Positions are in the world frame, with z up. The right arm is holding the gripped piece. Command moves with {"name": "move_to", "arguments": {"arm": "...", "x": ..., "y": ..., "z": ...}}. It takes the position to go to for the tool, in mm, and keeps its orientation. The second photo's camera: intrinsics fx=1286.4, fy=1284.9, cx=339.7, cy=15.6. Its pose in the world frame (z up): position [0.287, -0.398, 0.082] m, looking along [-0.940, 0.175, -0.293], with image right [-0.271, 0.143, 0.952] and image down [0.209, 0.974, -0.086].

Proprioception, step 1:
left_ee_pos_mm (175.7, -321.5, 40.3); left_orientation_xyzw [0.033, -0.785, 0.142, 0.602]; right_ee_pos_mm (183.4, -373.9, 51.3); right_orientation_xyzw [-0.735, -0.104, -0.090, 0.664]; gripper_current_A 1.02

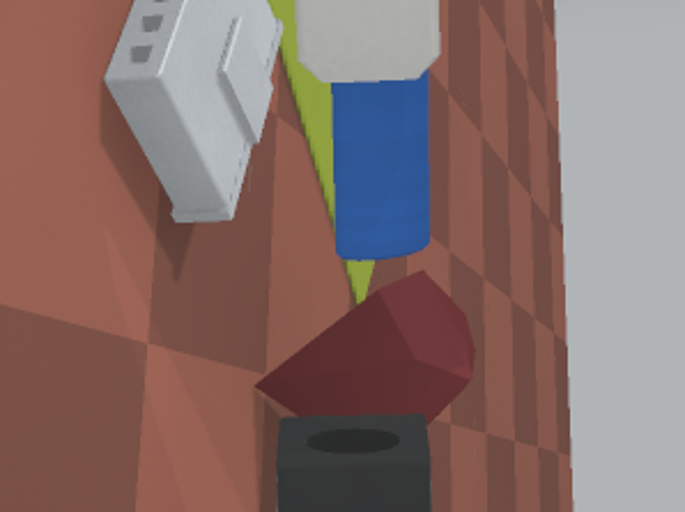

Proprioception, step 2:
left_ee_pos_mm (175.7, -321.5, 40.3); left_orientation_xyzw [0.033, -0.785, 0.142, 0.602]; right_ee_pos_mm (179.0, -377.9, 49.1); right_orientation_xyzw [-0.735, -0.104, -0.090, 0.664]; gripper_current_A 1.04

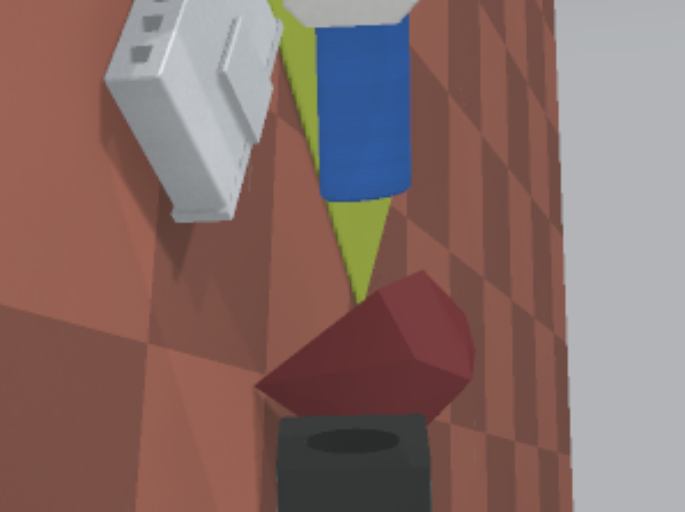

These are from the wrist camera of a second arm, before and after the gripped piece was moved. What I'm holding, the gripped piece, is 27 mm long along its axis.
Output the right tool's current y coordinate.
-377.9
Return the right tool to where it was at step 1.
{"name": "move_to", "arguments": {"arm": "right", "x": 183.4, "y": -373.9, "z": 51.3}}
